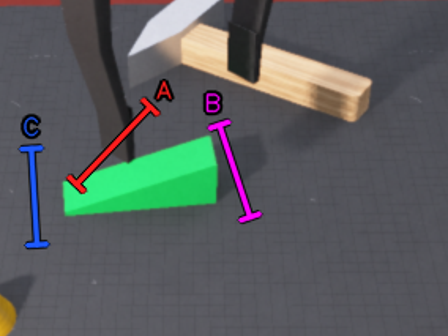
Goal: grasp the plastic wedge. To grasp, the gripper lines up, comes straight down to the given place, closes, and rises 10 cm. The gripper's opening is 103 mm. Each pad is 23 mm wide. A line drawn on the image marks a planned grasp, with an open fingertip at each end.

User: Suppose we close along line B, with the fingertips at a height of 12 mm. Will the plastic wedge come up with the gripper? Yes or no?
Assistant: No
